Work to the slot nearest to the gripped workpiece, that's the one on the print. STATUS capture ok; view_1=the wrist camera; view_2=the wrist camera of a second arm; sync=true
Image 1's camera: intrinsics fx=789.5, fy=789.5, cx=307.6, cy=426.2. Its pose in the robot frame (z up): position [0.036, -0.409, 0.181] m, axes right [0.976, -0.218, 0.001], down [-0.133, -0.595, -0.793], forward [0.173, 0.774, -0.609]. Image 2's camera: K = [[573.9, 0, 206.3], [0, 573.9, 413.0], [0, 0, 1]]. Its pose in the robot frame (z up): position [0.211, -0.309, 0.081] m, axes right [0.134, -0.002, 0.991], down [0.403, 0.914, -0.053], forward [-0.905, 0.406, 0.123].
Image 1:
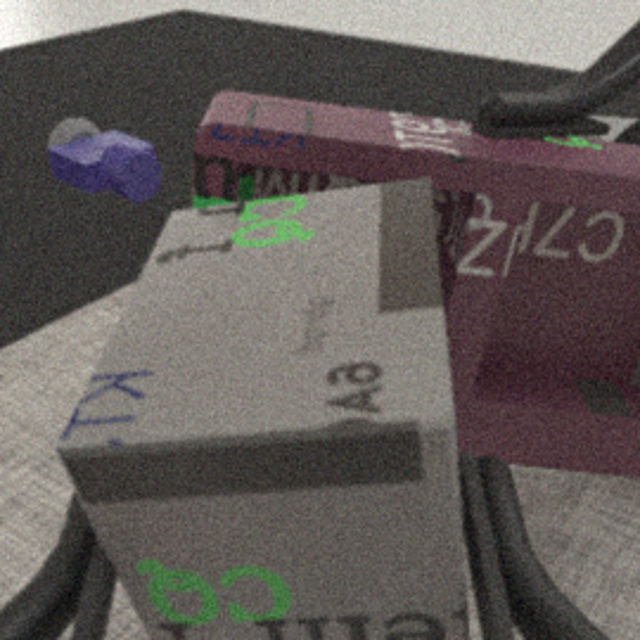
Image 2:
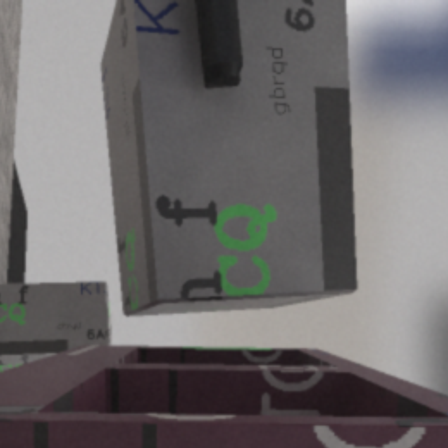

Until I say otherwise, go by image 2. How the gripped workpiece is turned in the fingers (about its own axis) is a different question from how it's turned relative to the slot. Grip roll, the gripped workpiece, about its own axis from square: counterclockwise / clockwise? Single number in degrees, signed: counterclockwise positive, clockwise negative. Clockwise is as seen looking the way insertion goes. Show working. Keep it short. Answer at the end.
Across its leading end, its midline runs from [141, 311] to [307, 301]
Square in the fingers, that would run from [140, 312] to [313, 300]
So it's rolled about 11° counterclockwise
=> 11
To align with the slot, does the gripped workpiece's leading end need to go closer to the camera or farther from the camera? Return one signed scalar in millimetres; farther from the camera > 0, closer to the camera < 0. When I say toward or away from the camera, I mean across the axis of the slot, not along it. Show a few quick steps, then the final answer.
Image 2: leading end at [228, 306], slot at [221, 355]
Image 1: leading end at [318, 305], slot at [339, 289]
Let g be the gap along the axis, d the offset away from image 2's camera, and s the offset to the right in image 2
s ≈ 1.4 mm
In image 2 it looks 12.5 mm out along the axis: 1.0 g + 0.08 d = 12.5
In image 1 it looks -4.2 mm across the axis (right is positive): -0.97 d + 0.23 s = -4.2
Solving: g = 12.1 mm, d = 4.7 mm
=> -4.7
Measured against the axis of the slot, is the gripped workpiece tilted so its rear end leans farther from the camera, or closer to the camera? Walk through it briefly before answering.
If it were straight, the gripped workpiece would be seen about 90° from end-on
It's seen about 93° from end-on
Its rear end leans 93 - 90 = 3° farther from the camera, so its leading end points closer to the camera
=> farther
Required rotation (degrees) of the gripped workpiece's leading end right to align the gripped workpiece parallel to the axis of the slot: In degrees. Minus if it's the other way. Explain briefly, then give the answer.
Leading end at [228, 306]
50 mm back along its center line: [214, 99]
If it were straight, that would be at [232, 94]
The difference has a component of 18.8 px left
At about 4.13 px/mm, that's 18.8 / 4.13 = 4.6 mm
Its rear end leans asin(4.6 / 50) = 5° that way, so its leading end points right
=> -5
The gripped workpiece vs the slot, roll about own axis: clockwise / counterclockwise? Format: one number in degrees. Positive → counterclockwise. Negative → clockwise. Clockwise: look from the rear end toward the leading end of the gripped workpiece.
17
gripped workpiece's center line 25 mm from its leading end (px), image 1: [309, 380]
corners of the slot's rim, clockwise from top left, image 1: [235, 162], [477, 193], [426, 395], [221, 372]
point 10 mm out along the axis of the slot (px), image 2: [222, 315]
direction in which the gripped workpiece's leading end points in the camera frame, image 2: [0.07, 0.99, 0.13]
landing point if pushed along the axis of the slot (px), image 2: [226, 354]
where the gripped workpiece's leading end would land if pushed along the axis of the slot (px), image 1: [318, 279]
